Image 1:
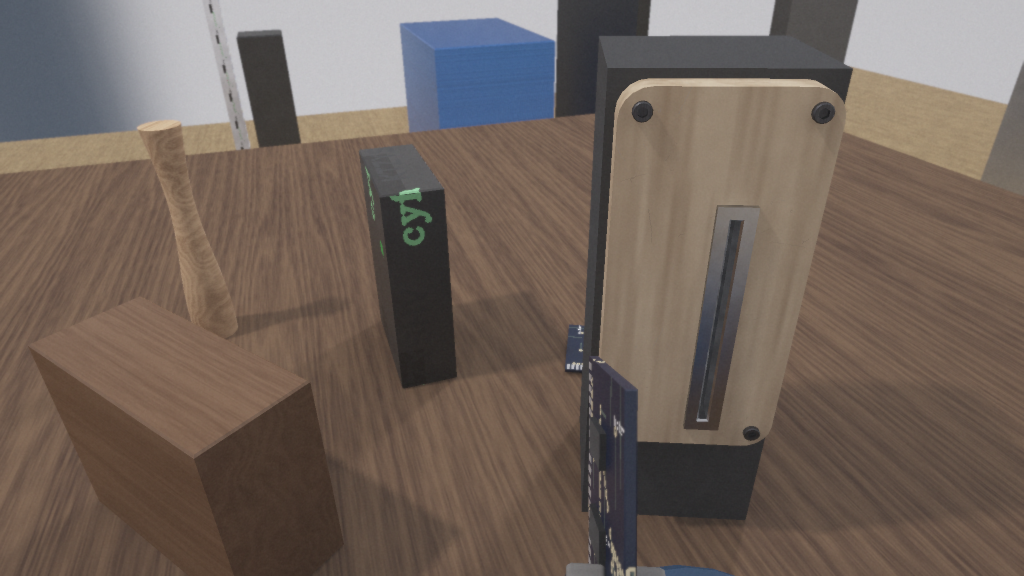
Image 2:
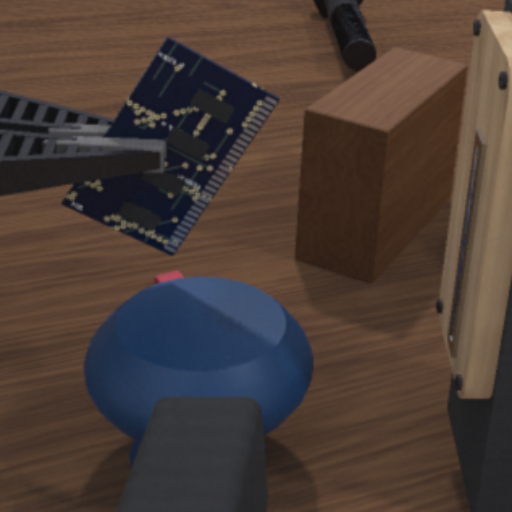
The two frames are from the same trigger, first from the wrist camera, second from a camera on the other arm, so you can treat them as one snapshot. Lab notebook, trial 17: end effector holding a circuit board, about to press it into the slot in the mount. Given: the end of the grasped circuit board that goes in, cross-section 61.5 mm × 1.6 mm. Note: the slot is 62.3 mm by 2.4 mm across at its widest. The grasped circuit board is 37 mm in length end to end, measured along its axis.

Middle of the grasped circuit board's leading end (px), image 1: (592, 529)
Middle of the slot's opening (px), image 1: (718, 329)
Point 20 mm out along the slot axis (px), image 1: (734, 375)
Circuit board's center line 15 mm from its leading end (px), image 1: (604, 565)
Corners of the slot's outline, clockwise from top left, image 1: (731, 222), (741, 223), (706, 419), (698, 419)
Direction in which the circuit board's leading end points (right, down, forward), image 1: [0.00, 0.00, 1.00]
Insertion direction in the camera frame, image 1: [0.08, -0.49, 0.87]
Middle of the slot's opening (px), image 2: (463, 247)
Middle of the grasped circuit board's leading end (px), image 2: (225, 179)
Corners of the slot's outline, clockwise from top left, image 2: (476, 147), (477, 151), (451, 339), (450, 335)
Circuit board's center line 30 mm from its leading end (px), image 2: (135, 133)
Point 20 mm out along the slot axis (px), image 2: (394, 245)
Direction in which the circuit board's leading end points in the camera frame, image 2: [0.79, 0.44, 0.42]
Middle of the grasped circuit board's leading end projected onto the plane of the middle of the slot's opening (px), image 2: (446, 187)
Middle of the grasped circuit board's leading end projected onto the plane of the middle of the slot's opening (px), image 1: (584, 322)
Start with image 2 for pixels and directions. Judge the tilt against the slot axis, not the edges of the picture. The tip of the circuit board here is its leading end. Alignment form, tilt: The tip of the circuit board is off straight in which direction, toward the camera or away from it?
The tip is off straight by 19° away from the camera.
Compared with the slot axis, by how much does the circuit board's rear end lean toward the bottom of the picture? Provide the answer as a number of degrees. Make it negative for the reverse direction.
-24
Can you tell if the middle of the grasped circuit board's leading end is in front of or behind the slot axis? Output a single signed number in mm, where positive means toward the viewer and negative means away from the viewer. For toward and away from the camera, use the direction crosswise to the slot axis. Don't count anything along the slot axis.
-30.6
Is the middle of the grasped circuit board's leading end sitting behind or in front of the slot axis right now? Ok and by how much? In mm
Behind, 30.6 mm
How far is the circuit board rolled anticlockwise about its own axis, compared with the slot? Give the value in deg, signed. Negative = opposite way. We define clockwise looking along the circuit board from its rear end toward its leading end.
0
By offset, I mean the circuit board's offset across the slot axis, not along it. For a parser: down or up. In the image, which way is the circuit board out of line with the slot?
up
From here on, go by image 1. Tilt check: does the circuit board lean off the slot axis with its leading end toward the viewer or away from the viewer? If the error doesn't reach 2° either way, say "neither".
Away
